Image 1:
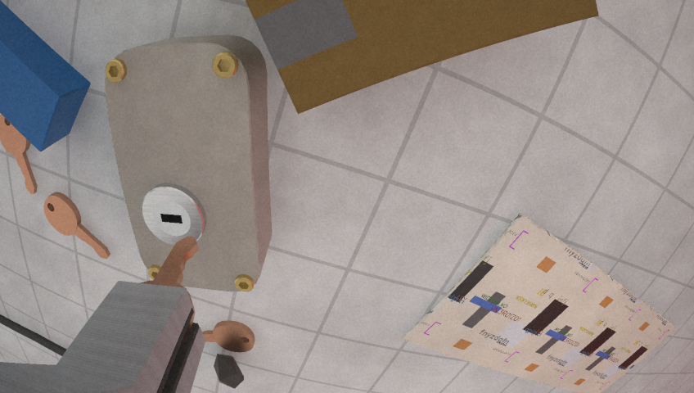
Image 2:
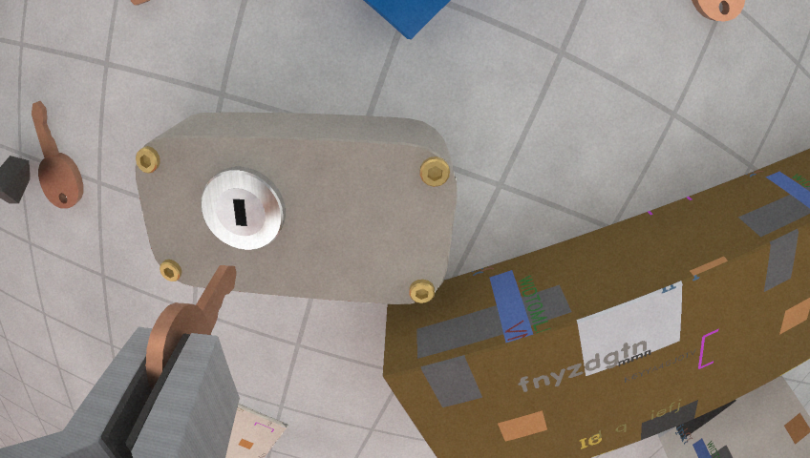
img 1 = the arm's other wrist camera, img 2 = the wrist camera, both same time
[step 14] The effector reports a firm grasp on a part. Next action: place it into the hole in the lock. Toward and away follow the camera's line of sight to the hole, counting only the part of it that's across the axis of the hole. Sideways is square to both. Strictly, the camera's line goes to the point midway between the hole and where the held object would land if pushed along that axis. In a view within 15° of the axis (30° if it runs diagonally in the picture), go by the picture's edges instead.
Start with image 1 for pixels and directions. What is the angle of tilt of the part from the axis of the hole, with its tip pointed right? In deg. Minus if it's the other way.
0

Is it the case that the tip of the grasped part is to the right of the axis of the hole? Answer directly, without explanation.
Yes

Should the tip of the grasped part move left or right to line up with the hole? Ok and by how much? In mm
Left, 7.8 mm
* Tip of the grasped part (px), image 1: (191, 239)
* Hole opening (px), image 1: (171, 218)
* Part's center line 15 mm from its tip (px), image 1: (170, 276)
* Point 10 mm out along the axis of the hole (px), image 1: (157, 238)
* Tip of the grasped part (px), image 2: (231, 269)
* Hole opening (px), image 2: (240, 212)
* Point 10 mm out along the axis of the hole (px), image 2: (224, 234)
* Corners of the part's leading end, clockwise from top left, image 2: (226, 265), (235, 266), (236, 272), (227, 272)
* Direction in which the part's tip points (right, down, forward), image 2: [0.01, -0.49, 0.87]
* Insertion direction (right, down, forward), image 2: [0.01, -0.49, 0.87]
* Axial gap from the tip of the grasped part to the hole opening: 8.6 mm
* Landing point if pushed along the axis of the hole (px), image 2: (243, 248)
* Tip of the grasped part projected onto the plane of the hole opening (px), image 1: (201, 221)

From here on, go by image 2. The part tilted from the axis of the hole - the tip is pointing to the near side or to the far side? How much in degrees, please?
0 degrees
